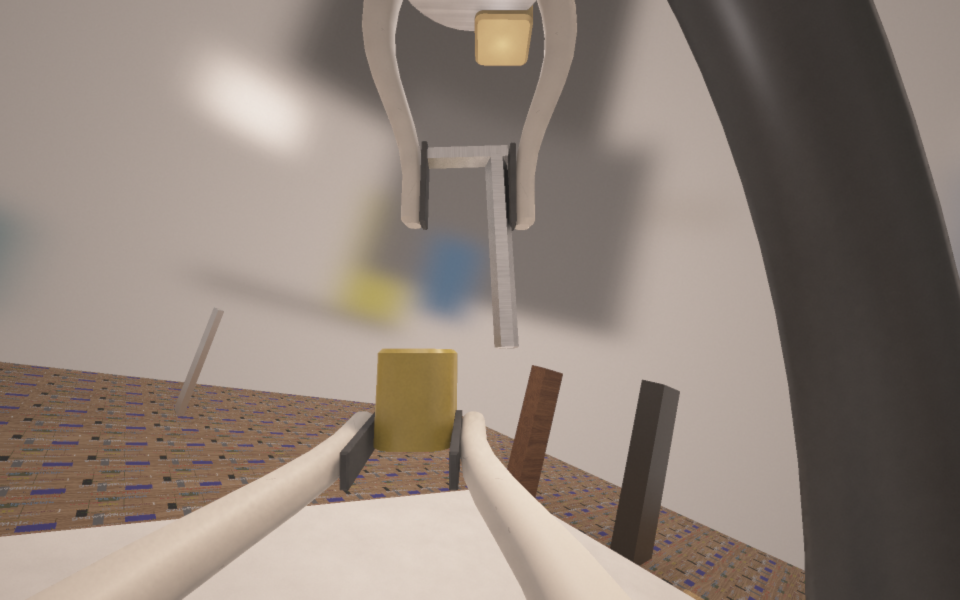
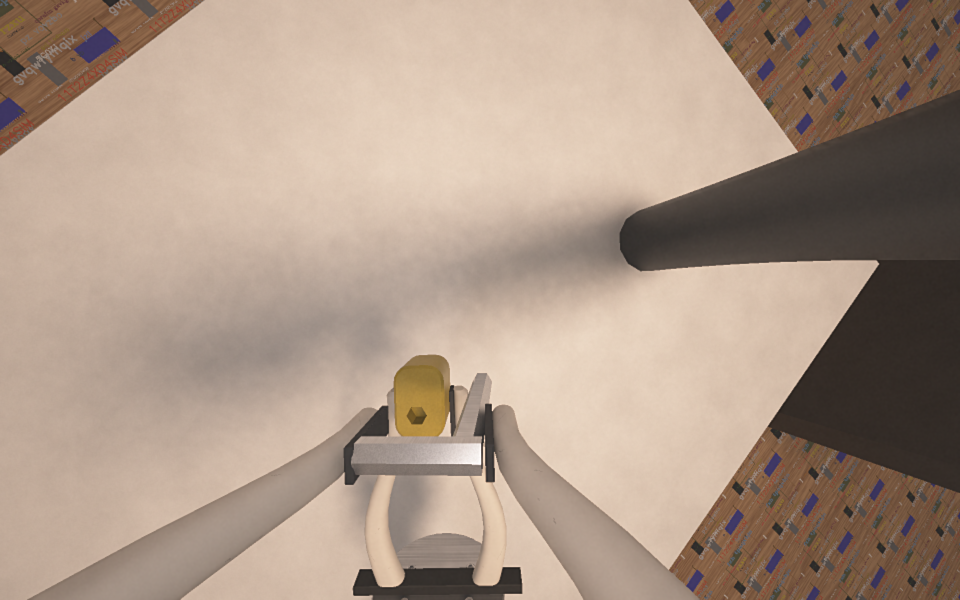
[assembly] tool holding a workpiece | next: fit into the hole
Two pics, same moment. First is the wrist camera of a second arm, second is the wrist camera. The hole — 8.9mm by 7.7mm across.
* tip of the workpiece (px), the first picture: [506, 348]
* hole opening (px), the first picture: [415, 349]
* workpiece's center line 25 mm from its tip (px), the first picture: [502, 276]
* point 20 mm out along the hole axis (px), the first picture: [417, 282]
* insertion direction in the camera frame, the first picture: [-0.01, 0.99, -0.15]
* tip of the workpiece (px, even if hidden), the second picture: [482, 381]
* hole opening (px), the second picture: [416, 415]
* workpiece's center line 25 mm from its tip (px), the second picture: [478, 398]
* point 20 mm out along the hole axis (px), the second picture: [406, 434]
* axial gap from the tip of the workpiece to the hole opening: 0.5 mm
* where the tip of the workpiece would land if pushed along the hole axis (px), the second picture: [482, 381]
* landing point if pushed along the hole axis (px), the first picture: [506, 350]
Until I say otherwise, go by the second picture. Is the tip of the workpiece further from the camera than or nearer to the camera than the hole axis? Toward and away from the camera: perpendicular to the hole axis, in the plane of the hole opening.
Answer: nearer
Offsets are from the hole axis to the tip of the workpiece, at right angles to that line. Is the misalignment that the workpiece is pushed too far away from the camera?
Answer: No
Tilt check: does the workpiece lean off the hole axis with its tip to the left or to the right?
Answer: right
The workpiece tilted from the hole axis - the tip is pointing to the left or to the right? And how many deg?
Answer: 3 deg right
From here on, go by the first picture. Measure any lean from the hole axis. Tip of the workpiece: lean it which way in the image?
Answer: Left
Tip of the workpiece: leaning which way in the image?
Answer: Right
